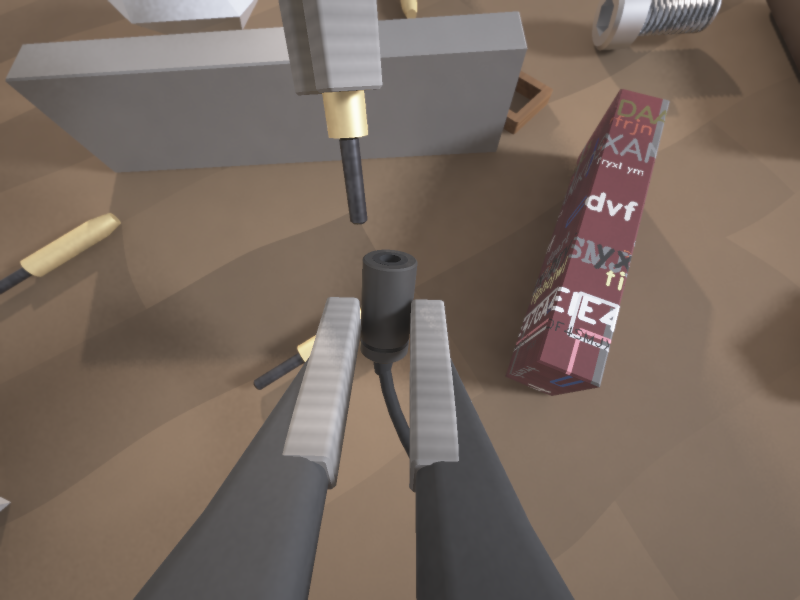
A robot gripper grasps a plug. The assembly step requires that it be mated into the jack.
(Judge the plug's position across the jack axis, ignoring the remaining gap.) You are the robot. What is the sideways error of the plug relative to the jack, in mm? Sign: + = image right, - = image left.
-7 mm

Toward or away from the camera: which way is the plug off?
Away from the camera

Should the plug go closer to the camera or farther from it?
Closer

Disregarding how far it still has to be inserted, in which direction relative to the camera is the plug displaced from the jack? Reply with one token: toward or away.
away

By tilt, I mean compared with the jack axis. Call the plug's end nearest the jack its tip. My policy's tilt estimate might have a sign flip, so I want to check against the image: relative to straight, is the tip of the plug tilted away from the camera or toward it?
The tip is tilted away from the camera.

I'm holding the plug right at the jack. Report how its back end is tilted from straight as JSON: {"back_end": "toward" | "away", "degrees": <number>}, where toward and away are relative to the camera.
{"back_end": "toward", "degrees": 2}

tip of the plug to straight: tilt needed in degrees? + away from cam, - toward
-2°

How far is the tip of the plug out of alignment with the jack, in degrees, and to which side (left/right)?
8 degrees, right

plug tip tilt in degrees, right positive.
8

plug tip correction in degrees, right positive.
-8
